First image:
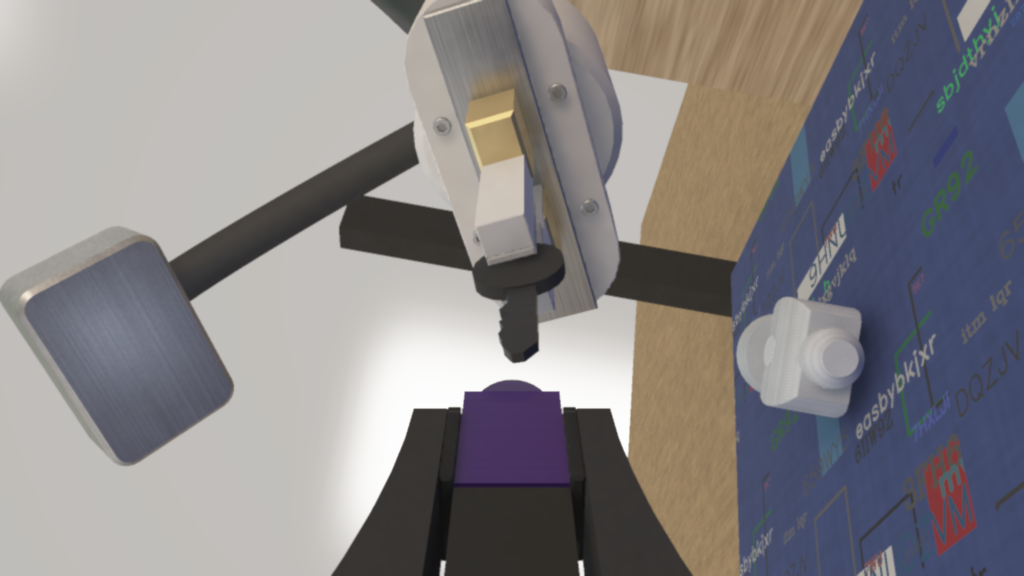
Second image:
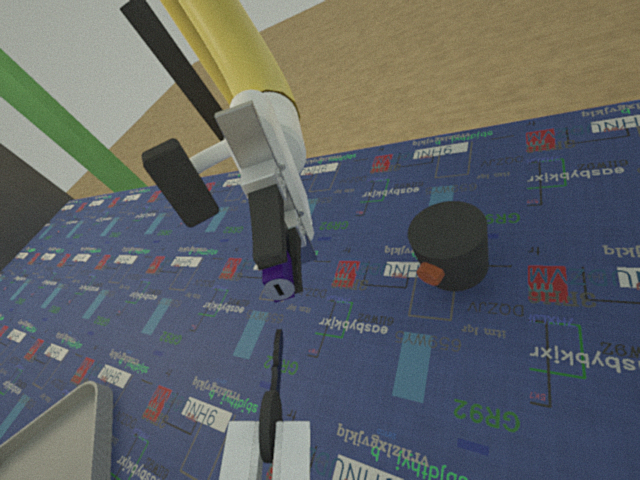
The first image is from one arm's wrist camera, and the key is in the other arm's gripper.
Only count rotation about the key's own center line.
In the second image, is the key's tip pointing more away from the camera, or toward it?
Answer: away

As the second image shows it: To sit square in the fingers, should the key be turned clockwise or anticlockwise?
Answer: clockwise

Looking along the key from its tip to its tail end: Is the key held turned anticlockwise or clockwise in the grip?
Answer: clockwise
